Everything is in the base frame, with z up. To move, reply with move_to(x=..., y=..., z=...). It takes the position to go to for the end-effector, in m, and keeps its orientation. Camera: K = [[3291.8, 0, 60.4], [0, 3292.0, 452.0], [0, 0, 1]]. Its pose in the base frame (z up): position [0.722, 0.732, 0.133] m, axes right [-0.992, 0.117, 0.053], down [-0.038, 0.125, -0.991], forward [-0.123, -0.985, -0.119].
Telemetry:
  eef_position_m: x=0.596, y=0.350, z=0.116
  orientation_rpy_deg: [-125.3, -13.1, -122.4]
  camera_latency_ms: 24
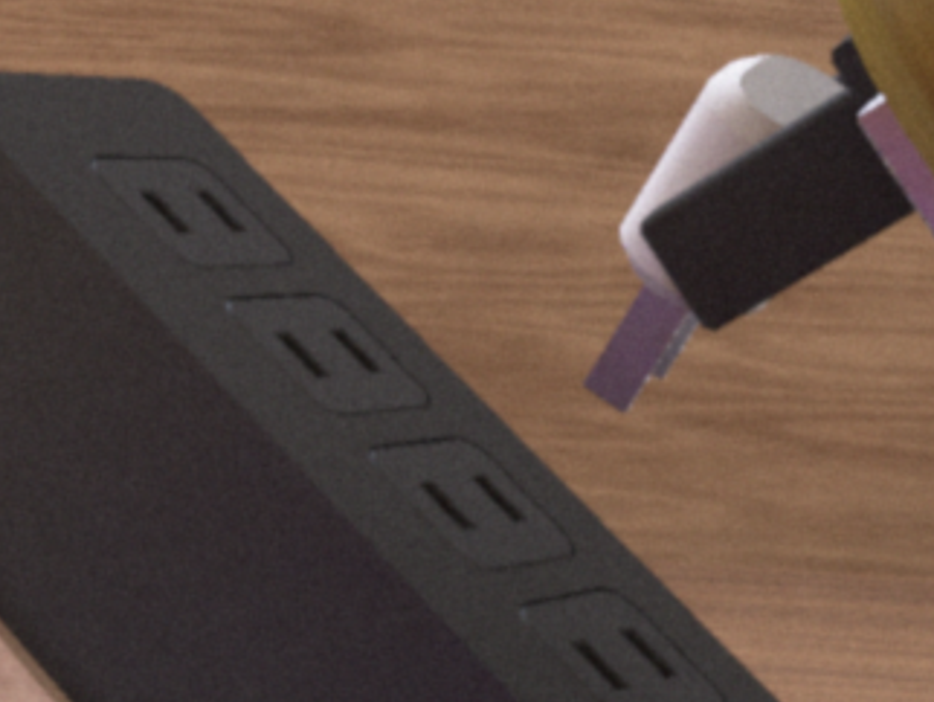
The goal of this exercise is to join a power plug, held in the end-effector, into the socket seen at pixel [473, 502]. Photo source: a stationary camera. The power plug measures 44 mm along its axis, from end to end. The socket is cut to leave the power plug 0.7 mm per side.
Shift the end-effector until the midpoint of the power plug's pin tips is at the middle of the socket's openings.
move_to(x=0.614, y=0.351, z=0.101)
